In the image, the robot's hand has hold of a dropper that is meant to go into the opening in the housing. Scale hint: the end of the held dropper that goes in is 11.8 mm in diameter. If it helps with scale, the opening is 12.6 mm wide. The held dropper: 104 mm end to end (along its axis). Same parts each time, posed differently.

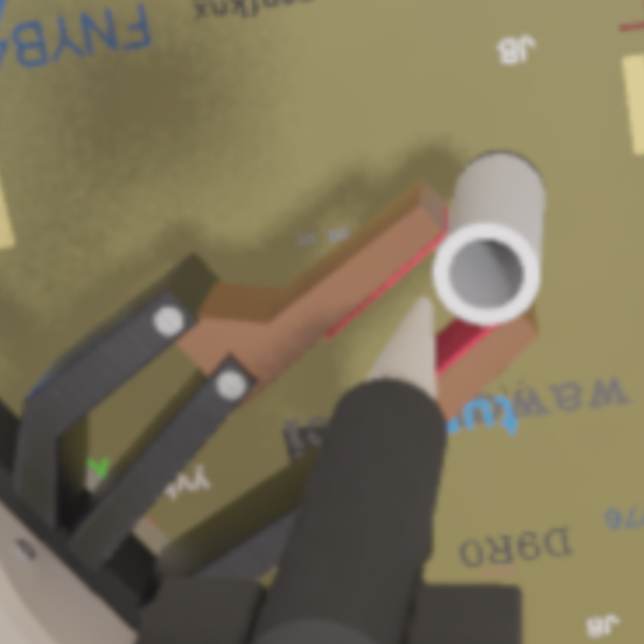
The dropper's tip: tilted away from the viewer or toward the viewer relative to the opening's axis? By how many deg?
0°
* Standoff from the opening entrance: 20 mm

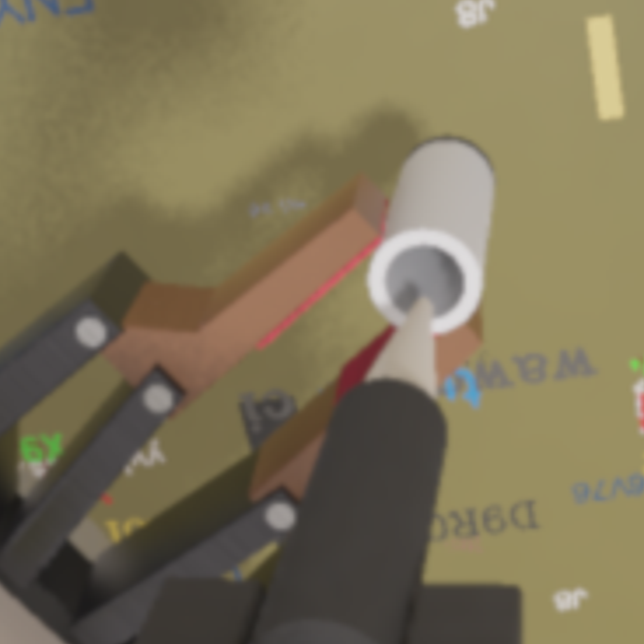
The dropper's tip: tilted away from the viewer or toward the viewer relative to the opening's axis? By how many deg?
3° away
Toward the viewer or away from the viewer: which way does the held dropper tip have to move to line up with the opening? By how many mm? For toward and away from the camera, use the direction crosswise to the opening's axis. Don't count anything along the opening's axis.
2 mm toward
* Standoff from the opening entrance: 4 mm

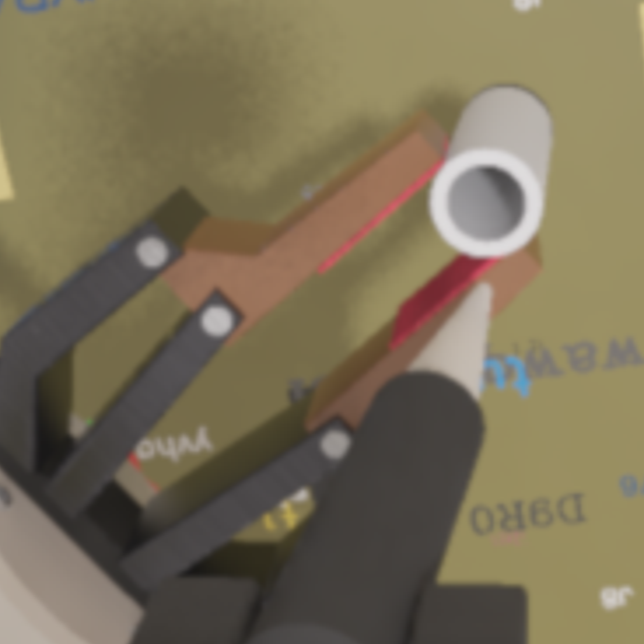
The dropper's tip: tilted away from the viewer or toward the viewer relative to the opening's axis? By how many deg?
2° toward
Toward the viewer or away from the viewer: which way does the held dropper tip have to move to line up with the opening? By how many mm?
10 mm toward
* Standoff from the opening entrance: 10 mm

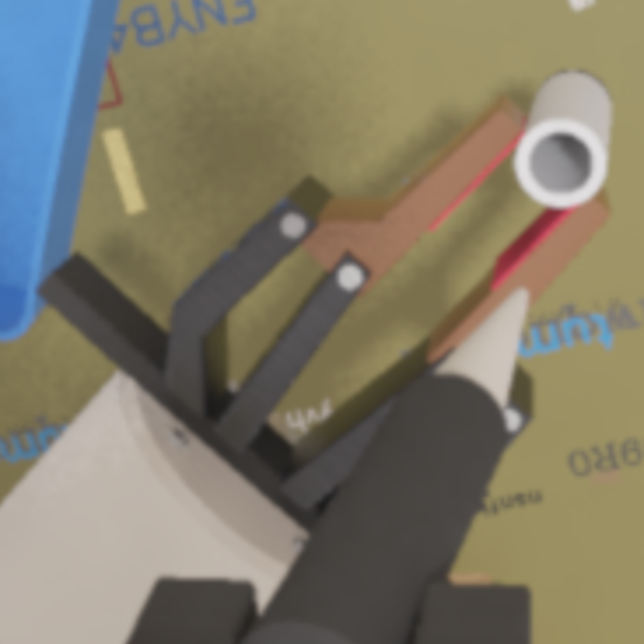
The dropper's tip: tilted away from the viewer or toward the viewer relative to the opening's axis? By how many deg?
2° toward
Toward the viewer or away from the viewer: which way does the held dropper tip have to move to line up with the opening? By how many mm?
3 mm toward
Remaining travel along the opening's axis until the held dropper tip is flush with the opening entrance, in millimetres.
Unclear from nearly end-on: probably 42 to 72 mm. A side view would help.

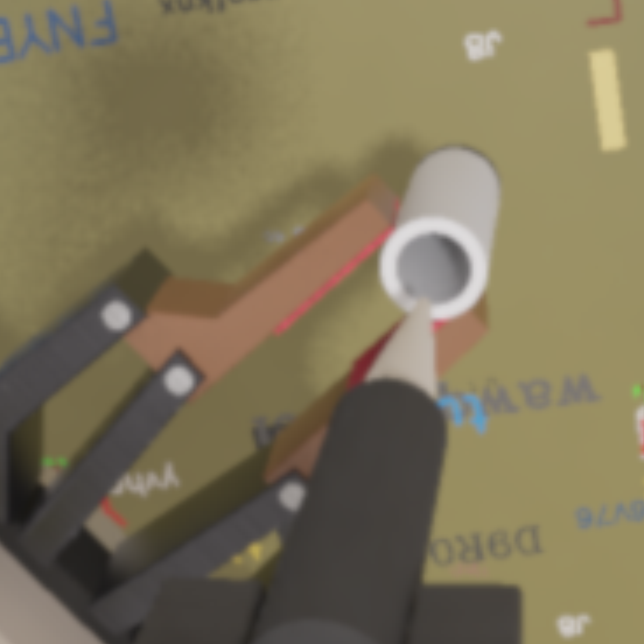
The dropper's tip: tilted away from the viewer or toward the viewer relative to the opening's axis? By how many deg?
0°
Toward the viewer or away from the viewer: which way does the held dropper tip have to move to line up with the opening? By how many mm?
0 mm
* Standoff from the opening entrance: 17 mm

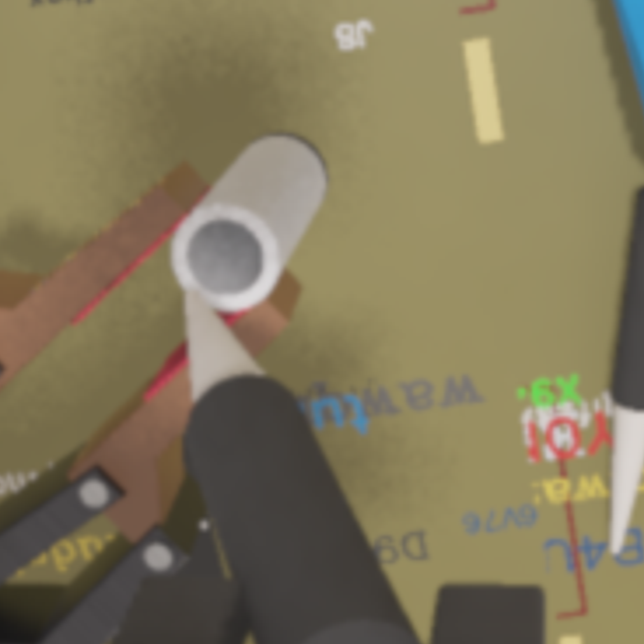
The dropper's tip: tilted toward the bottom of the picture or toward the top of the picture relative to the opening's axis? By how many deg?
2° up
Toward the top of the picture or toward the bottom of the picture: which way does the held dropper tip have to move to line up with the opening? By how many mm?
3 mm up
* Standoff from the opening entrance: 11 mm

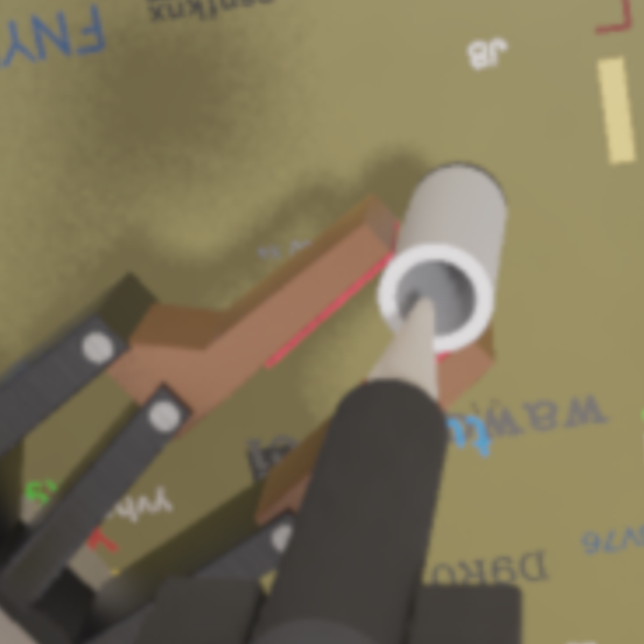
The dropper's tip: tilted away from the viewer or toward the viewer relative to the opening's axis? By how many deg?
0°
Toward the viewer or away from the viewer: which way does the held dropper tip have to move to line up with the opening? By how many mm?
1 mm toward
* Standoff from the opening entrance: 0 mm

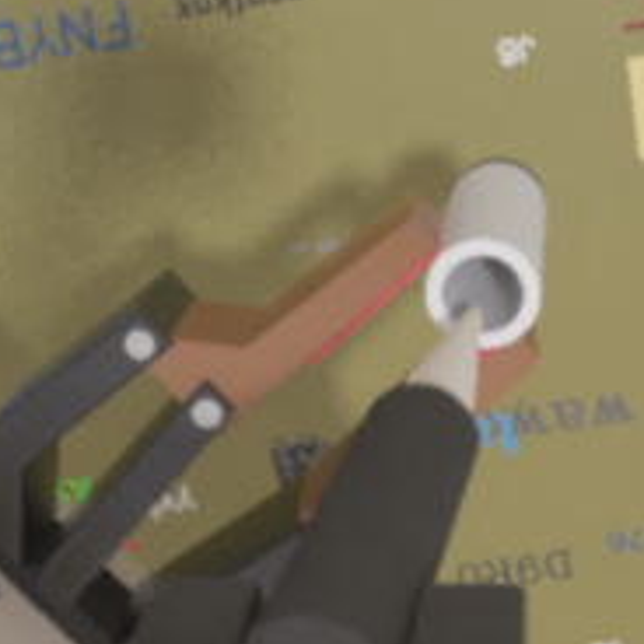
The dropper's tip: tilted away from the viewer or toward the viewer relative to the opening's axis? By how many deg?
0°
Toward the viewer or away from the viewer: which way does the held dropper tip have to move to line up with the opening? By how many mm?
3 mm toward
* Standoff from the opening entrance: 0 mm
